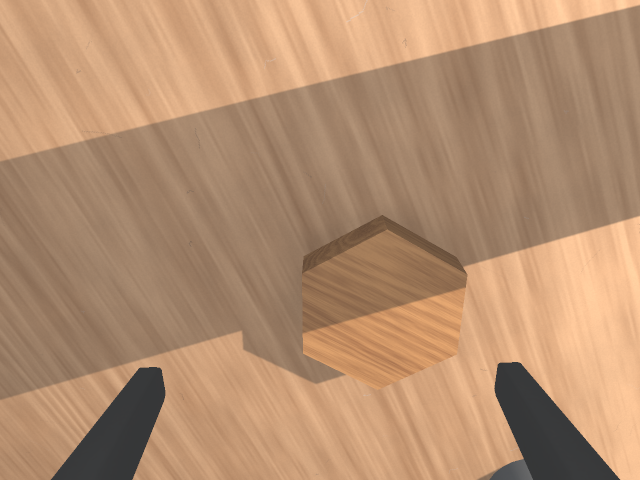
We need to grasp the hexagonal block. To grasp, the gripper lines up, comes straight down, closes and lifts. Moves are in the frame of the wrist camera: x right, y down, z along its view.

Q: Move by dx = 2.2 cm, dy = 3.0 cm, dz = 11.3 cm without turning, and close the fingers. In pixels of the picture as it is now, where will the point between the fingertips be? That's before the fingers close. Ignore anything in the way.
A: (367, 374)

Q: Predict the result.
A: It slips out as the fingers close.

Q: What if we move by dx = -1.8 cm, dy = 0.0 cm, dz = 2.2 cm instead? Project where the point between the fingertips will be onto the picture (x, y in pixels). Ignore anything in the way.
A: (271, 359)

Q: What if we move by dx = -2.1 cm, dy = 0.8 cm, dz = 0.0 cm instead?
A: (255, 408)

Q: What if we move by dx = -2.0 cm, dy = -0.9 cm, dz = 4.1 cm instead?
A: (272, 320)
